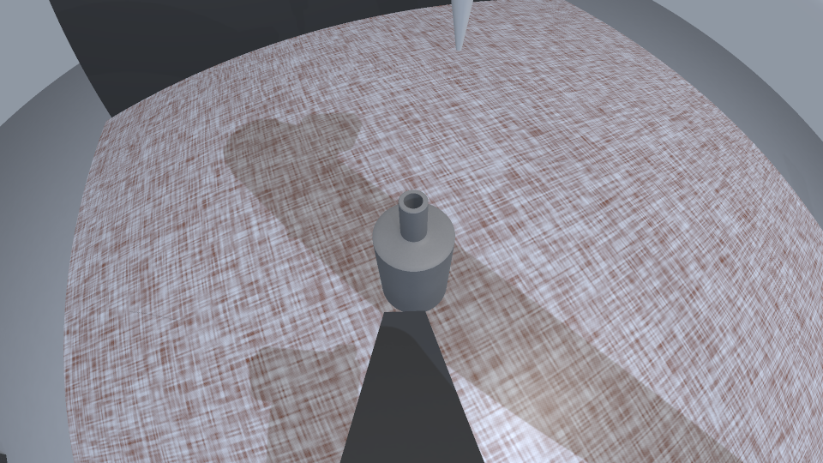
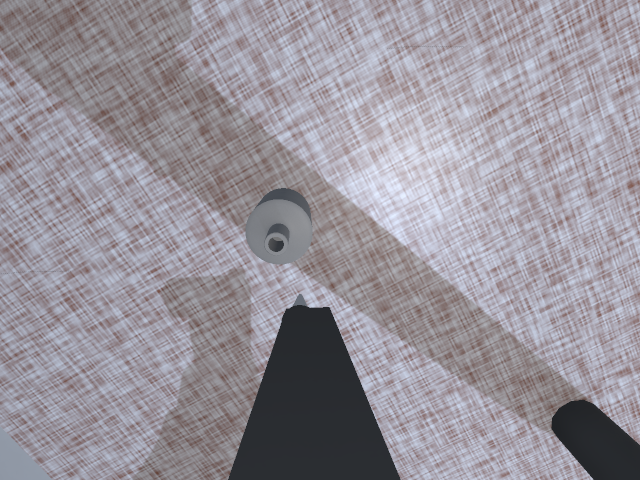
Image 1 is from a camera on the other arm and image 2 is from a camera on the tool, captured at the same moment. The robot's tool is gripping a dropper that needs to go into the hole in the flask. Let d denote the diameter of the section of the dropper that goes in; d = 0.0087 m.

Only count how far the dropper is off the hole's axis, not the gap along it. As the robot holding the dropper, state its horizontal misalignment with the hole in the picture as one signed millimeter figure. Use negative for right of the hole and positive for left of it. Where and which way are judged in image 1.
-15.1 mm

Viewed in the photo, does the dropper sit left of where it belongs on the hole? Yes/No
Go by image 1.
No
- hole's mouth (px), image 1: [413, 200]
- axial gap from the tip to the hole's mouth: 78.6 mm
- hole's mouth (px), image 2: [276, 244]

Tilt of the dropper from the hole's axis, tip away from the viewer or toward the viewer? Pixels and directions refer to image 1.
toward
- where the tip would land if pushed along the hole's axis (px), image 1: [444, 200]

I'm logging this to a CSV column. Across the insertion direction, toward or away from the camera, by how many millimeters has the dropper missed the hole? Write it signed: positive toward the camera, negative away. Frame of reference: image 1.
-1.1

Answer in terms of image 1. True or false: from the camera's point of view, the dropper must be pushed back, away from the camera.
False
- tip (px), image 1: [458, 49]
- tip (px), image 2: [300, 296]
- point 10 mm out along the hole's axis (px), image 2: [274, 249]
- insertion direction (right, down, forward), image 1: [0.00, 0.54, 0.84]
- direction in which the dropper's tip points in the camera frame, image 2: [-0.05, -0.17, 0.98]
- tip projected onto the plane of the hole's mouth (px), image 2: [301, 242]
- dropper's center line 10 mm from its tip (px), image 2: [300, 305]

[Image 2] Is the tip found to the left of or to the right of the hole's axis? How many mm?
right, 14.7 mm

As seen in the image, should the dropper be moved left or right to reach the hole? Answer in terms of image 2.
Left
